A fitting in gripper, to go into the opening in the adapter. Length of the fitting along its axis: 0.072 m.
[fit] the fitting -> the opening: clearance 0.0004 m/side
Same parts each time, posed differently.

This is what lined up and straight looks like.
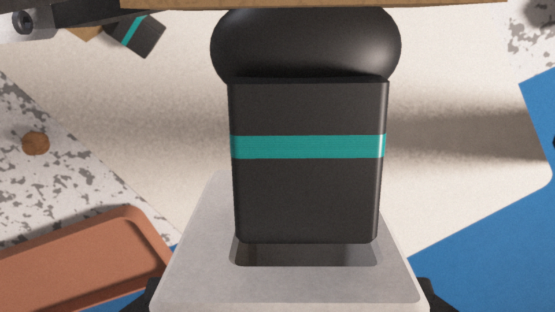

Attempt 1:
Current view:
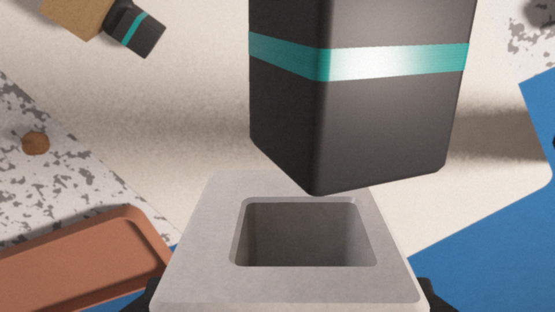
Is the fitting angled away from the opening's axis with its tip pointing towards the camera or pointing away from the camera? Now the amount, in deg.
Away, 3°
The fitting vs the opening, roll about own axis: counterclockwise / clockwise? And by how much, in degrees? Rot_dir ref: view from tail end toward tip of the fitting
Counterclockwise, 25°
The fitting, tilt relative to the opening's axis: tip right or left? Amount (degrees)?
Left, 2°
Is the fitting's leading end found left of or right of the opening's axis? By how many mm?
Right, 6.3 mm
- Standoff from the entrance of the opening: 17.4 mm

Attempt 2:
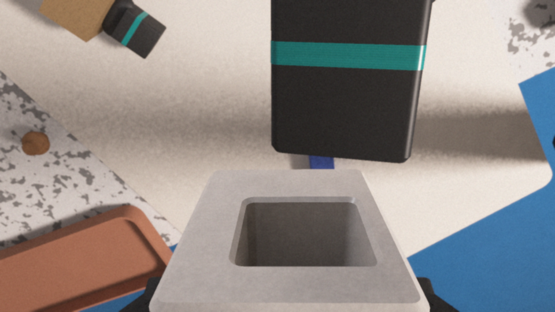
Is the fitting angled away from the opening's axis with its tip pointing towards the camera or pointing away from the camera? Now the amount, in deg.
Away, 3°
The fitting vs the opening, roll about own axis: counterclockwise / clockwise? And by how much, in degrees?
Clockwise, 12°
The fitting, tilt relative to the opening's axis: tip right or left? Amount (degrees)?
Left, 1°
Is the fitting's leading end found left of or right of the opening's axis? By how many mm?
Right, 7.4 mm
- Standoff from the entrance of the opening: 16.8 mm

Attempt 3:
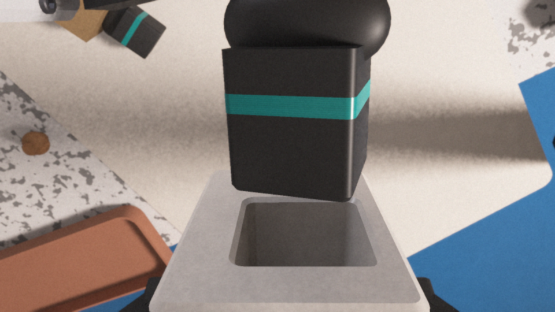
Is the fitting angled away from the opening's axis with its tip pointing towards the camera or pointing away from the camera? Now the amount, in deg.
0°
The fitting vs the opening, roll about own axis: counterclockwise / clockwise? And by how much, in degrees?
Clockwise, 17°
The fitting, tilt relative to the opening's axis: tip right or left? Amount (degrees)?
Right, 1°
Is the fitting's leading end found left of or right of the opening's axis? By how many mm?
0.0 mm
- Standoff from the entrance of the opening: 7.2 mm

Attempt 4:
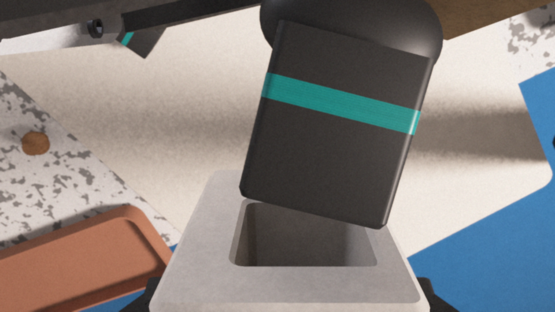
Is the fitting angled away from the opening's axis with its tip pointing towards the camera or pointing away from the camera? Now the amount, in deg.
Towards, 13°
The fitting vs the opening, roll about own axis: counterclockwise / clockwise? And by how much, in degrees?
0°
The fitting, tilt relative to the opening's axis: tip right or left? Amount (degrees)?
Left, 14°
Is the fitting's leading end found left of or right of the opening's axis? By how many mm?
Right, 0.5 mm
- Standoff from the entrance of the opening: 8.1 mm

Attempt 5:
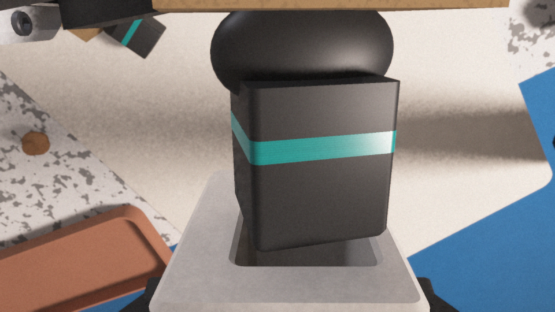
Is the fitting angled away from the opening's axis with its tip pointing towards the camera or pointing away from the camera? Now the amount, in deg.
0°
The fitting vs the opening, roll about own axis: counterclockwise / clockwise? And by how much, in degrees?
Counterclockwise, 15°
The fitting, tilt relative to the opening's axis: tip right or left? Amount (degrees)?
0°
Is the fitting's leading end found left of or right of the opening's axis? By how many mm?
0.0 mm
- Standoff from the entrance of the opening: 2.7 mm
